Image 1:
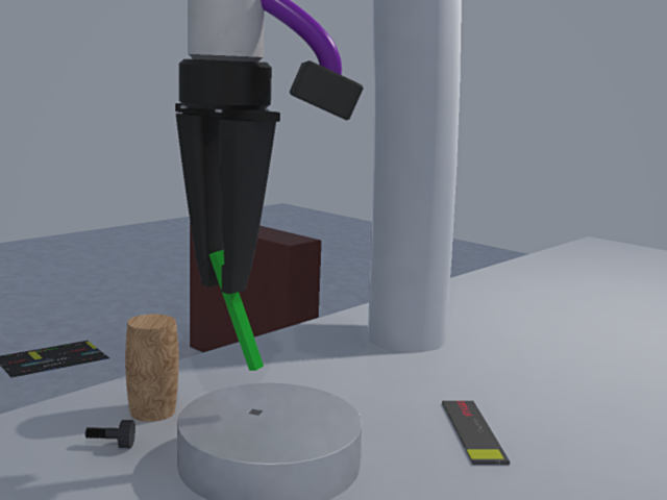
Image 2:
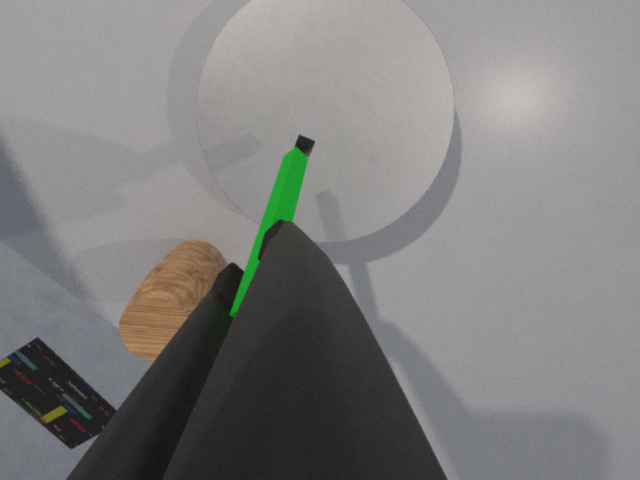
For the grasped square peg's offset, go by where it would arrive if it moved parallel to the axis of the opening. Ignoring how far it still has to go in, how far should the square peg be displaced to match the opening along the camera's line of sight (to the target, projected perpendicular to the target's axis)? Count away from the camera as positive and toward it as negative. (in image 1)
-3 mm
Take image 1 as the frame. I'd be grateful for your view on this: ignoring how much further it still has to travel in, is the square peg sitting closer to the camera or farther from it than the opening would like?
farther
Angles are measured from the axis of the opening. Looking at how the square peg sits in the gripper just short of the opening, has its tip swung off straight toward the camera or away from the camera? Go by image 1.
Its tip has swung 7.8° toward the camera.
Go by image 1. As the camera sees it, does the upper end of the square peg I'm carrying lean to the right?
No
